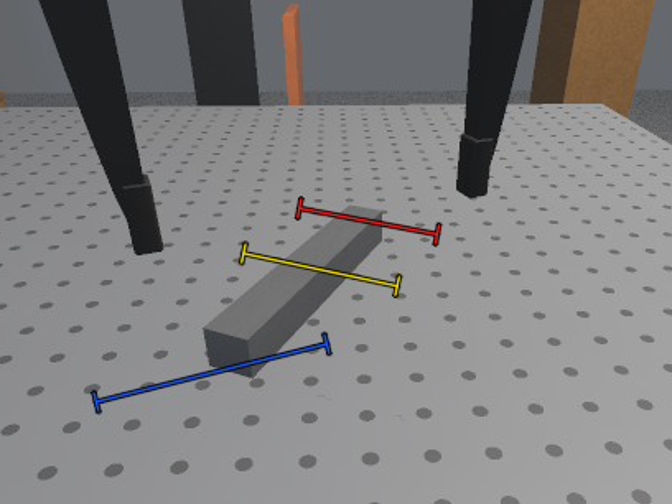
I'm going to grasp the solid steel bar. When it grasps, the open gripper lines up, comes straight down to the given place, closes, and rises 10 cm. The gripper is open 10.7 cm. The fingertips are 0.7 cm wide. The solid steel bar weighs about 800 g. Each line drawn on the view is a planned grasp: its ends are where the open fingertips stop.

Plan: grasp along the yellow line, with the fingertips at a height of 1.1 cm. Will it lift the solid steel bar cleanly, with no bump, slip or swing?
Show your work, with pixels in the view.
Open fingertips: (243, 253) and (397, 286)
Way in: clear.
The fingers overlap it by 1.3 cm from their tips.
Width at the pads: 2.5 cm
Once gripped, the pads press on it head-on.
Weight: about 800 g
Center of mass: (309, 275), 1.1 cm horizontally from the middle of where it's gripped
The pads can hold that.
Answer: Yes.
